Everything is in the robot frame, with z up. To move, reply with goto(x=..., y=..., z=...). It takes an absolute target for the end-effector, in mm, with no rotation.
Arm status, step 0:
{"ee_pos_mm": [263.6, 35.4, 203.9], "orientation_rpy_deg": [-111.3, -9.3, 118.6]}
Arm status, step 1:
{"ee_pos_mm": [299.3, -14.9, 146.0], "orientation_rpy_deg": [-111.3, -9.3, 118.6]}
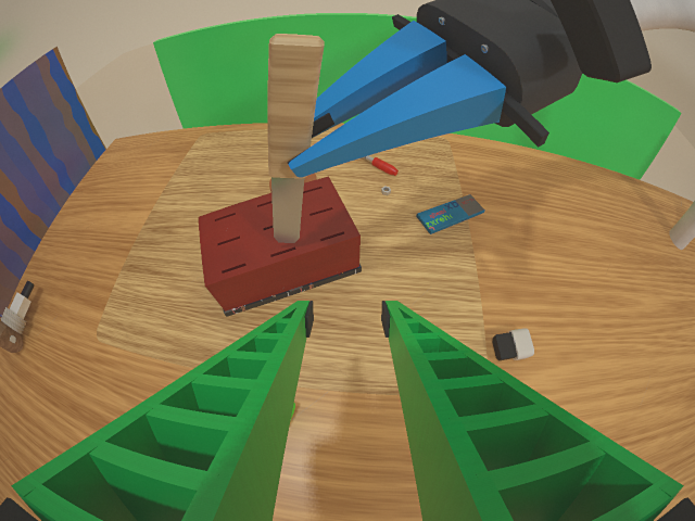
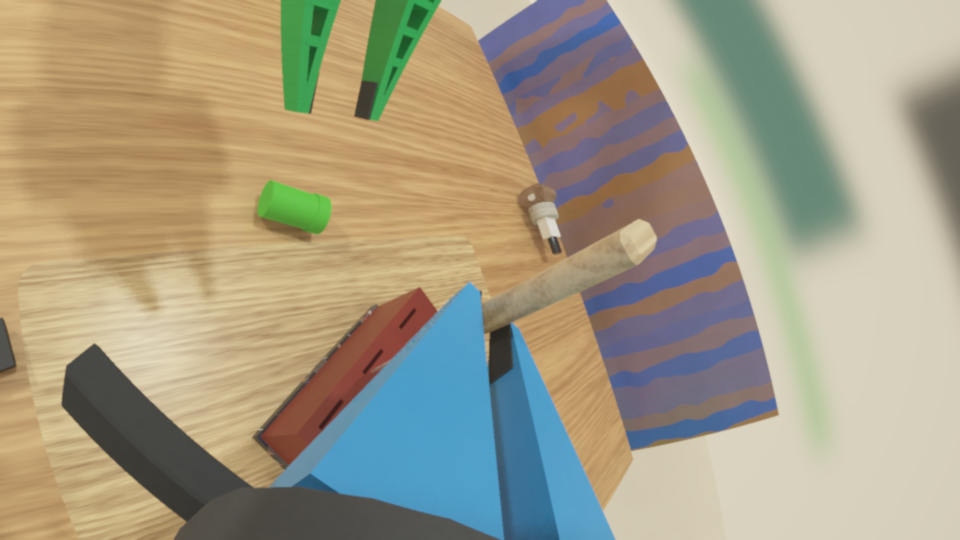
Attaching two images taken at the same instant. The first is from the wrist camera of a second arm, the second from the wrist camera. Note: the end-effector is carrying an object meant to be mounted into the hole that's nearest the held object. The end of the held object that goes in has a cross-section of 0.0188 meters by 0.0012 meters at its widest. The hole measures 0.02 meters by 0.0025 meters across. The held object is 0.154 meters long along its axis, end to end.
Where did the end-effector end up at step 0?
[263.6, 35.4, 203.9]
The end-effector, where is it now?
[299.3, -14.9, 146.0]
